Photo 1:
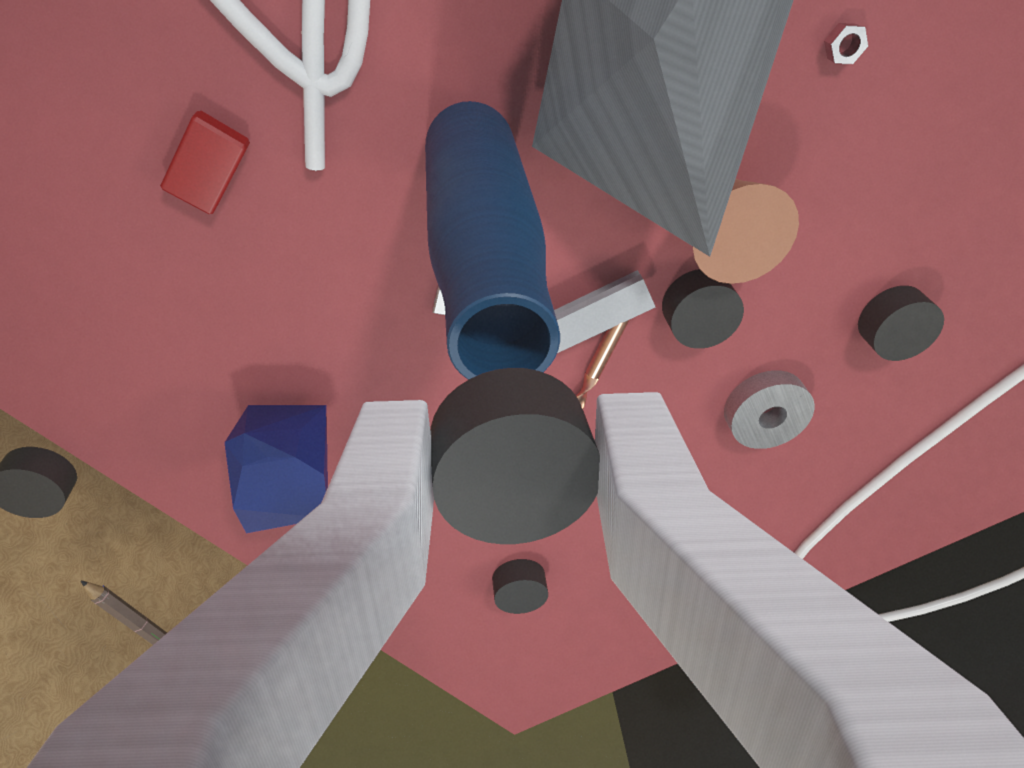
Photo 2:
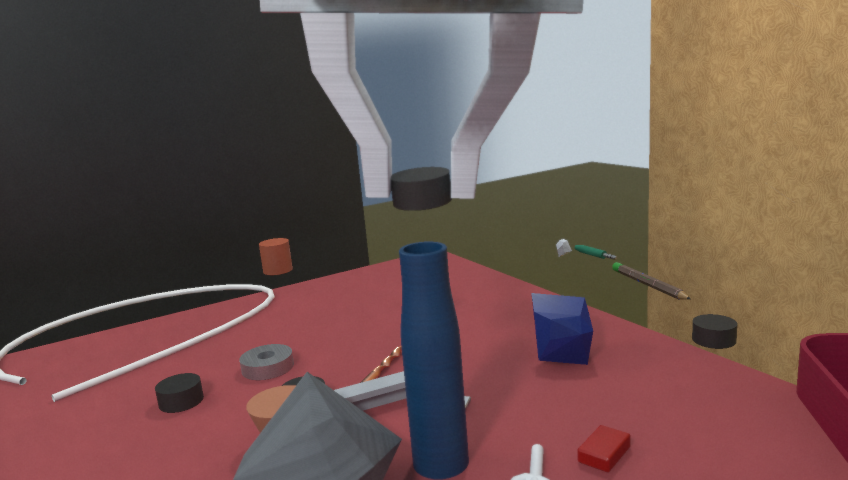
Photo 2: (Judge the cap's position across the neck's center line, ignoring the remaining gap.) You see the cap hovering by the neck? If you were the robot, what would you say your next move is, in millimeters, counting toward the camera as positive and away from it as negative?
+4.3 mm
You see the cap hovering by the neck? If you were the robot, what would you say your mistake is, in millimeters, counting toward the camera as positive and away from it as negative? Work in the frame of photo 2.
-4.3 mm
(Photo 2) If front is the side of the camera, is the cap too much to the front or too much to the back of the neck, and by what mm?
Too much to the back, 4.3 mm.
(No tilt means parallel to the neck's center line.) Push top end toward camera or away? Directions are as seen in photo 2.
away
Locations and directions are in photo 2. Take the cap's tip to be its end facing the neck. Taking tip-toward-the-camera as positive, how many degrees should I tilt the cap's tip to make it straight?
3 degrees
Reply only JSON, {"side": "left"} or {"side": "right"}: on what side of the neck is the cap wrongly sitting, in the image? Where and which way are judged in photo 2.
{"side": "right"}
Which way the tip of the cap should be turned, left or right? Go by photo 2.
It should be turned to the left.
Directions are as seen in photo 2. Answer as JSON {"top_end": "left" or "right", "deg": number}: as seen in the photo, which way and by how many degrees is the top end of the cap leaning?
{"top_end": "left", "deg": 2}
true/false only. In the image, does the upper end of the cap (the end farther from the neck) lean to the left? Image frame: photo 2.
true
